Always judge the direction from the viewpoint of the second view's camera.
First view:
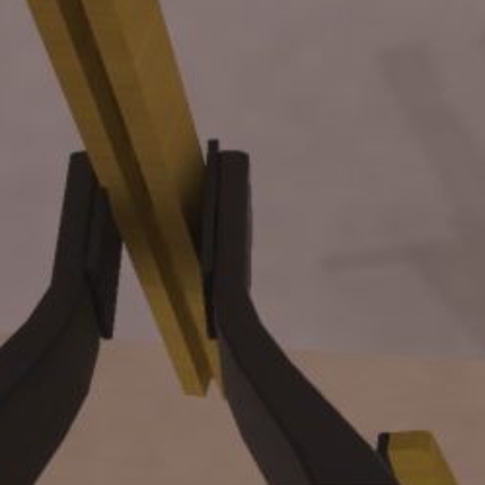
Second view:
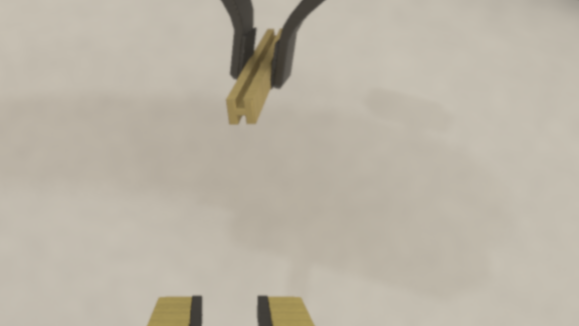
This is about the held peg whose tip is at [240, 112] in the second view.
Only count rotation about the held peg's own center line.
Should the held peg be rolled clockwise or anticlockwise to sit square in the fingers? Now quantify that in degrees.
Clockwise, 12°
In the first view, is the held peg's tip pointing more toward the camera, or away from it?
Away
